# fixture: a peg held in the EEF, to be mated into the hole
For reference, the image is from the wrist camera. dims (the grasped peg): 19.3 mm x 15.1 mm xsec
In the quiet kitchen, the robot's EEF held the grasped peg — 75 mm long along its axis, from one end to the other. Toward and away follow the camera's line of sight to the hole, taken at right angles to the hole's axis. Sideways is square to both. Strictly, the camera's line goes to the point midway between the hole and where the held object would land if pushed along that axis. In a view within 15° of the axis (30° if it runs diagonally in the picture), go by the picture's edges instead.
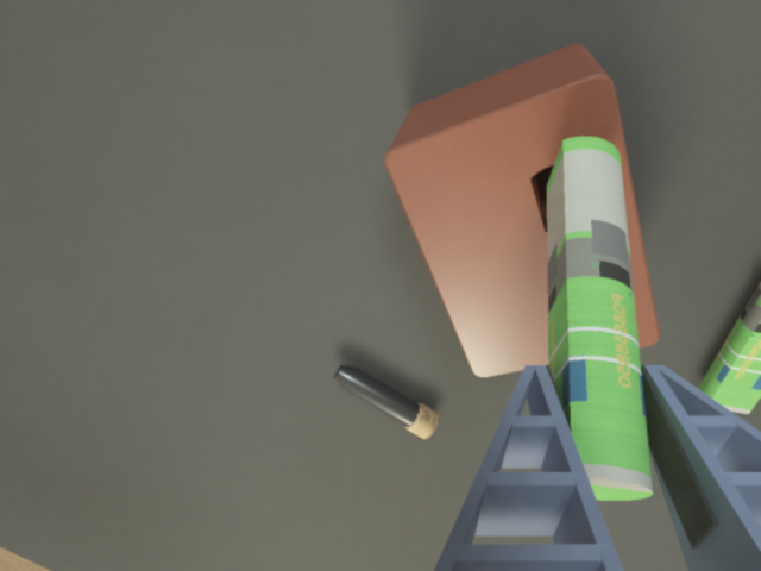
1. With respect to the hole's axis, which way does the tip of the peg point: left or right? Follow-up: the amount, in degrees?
10 degrees right
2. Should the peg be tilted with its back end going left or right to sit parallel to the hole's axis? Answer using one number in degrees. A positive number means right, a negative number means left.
10
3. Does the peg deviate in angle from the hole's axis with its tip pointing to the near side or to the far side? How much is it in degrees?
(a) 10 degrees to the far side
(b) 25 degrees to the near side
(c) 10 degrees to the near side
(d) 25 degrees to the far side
b
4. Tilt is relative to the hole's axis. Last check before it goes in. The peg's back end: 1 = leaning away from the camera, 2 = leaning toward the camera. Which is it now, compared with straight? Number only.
1
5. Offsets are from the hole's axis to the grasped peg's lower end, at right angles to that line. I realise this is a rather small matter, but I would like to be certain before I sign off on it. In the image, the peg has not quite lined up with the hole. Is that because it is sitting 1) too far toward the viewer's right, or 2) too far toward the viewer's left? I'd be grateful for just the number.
1
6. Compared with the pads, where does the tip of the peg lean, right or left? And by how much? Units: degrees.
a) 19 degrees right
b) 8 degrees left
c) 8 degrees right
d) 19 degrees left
c
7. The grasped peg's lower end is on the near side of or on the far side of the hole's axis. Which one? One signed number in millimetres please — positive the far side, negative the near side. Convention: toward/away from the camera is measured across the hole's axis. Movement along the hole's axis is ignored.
-10.5
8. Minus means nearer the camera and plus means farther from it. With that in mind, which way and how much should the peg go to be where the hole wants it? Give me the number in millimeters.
+10.5 mm
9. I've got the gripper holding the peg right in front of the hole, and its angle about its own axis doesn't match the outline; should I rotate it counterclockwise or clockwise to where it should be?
Rotate it 25° counterclockwise.
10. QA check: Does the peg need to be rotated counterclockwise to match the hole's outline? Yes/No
Yes
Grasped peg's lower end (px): (577, 166)
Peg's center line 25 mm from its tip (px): (581, 251)
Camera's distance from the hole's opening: 15.1 cm
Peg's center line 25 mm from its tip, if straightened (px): (592, 209)
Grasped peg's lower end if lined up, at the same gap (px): (562, 212)
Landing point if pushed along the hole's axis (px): (573, 155)
